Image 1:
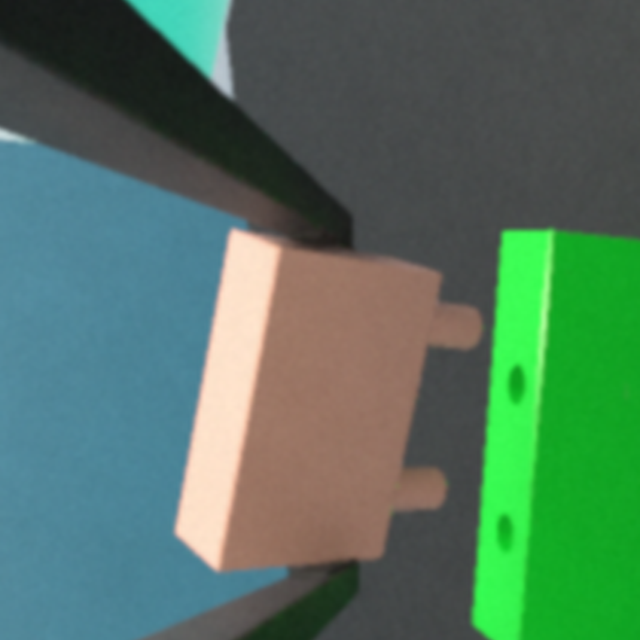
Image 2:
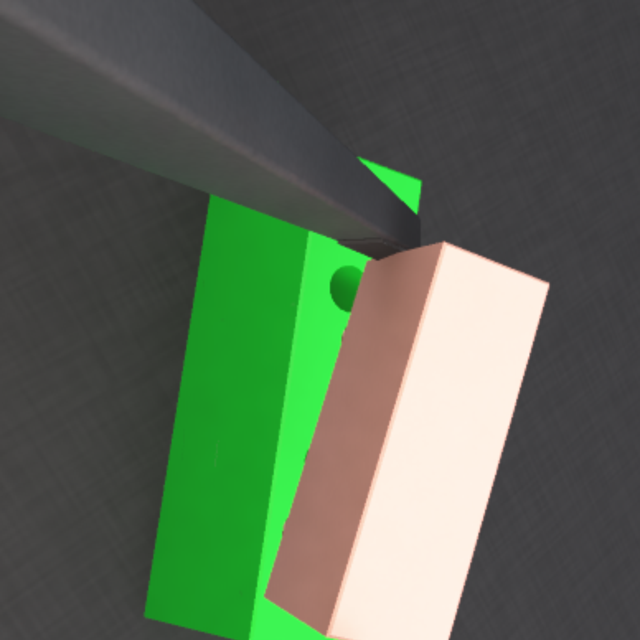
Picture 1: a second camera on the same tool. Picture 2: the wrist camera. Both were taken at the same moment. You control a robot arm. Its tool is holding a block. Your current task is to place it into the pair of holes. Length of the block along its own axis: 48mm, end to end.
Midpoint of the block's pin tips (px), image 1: x=452, y=409
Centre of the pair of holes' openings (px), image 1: x=510, y=459
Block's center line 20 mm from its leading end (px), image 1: x=368, y=405
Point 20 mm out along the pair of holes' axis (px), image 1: x=424, y=460
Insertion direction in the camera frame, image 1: [0.88, 0.03, 0.47]
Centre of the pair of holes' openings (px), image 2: x=338, y=374
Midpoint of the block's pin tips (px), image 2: x=335, y=435
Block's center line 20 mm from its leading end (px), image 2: x=374, y=441
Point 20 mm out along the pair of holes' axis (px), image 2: x=403, y=372
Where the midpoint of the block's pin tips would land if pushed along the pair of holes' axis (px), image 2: x=273, y=433
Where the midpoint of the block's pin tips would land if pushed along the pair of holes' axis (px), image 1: x=539, y=409
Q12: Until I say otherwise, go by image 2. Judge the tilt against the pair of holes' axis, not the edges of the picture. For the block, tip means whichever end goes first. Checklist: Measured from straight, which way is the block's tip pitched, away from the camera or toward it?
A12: The tip is pitched 17° away from the camera.
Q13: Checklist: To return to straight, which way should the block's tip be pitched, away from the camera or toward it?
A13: The tip should be pitched 17° toward the camera.
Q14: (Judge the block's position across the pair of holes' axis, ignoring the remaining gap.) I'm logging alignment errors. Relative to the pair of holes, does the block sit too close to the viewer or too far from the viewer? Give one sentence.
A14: It sits too close to the viewer.
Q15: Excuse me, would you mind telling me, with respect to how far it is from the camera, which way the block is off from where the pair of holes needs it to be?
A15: Too near the camera
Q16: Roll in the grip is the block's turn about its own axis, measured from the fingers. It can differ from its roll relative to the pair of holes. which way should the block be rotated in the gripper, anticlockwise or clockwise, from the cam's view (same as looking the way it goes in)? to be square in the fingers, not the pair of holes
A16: anticlockwise
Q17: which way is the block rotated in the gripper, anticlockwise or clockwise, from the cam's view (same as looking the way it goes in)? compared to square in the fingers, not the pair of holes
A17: clockwise
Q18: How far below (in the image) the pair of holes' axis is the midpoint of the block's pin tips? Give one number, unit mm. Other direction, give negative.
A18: 11
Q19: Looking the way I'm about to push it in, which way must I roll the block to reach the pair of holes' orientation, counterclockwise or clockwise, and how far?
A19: Counterclockwise, 7°.
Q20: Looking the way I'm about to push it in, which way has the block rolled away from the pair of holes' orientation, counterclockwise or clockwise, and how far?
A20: Clockwise, 7°.
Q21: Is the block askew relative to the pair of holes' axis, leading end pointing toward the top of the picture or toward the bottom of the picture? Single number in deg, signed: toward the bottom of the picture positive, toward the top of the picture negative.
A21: -1
